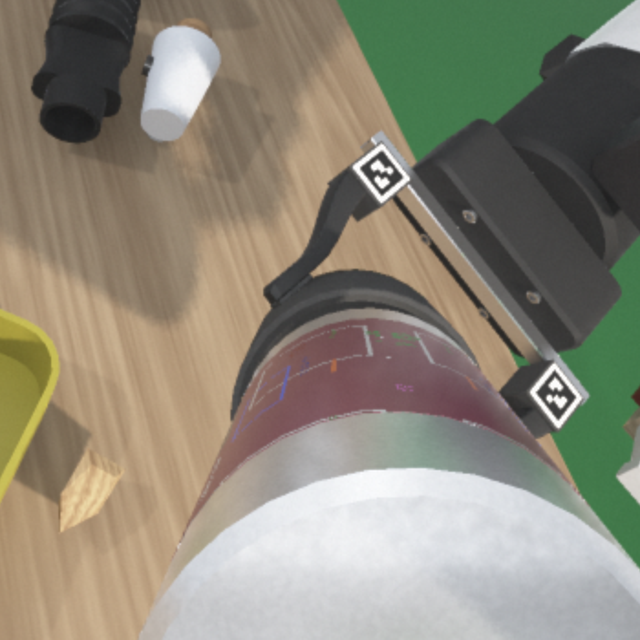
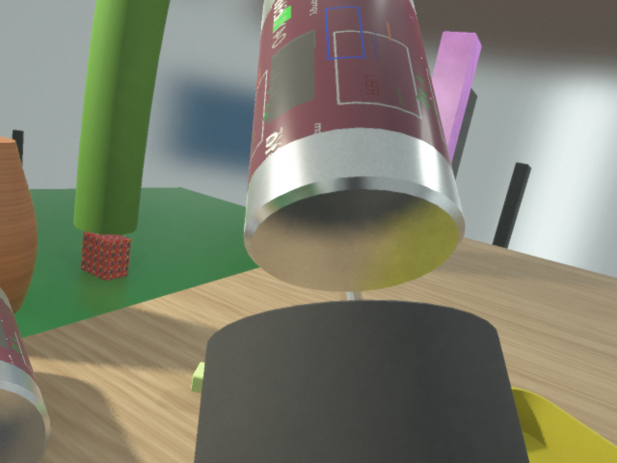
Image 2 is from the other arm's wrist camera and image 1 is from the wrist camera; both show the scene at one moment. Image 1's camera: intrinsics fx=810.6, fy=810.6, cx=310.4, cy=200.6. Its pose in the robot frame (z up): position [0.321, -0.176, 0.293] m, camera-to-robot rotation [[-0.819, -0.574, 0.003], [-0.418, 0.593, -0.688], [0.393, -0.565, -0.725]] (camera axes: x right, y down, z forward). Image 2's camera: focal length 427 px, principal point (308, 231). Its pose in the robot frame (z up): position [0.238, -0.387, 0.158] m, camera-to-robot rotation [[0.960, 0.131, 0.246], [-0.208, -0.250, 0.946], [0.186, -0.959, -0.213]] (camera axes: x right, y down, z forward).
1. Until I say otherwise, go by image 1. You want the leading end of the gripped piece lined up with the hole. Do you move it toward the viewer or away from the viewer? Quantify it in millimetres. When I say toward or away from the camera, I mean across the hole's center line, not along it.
3.3 mm away
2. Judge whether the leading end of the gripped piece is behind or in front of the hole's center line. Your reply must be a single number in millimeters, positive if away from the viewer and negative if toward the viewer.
-3.3
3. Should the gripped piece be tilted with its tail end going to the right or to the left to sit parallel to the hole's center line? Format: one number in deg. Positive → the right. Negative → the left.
0.9
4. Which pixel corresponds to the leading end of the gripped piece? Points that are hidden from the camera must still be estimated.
(367, 435)
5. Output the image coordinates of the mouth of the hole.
(360, 417)
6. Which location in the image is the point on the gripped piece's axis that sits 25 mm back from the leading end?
(372, 473)
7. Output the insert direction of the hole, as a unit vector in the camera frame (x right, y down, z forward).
[0.01, -0.01, 1.00]
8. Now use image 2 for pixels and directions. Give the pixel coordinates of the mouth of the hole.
(349, 351)
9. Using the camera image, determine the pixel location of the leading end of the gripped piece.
(352, 251)
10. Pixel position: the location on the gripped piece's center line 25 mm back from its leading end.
(347, 179)
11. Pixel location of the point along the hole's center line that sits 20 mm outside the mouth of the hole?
(344, 277)
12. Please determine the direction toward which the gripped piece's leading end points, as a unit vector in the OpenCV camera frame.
[0.01, 0.85, -0.52]
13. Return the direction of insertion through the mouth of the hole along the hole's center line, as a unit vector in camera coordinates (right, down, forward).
[0.01, 0.86, -0.51]
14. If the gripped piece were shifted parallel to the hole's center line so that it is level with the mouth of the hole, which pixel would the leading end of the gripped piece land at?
(360, 348)
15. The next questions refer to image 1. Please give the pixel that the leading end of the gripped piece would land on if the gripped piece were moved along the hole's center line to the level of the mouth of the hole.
(361, 405)
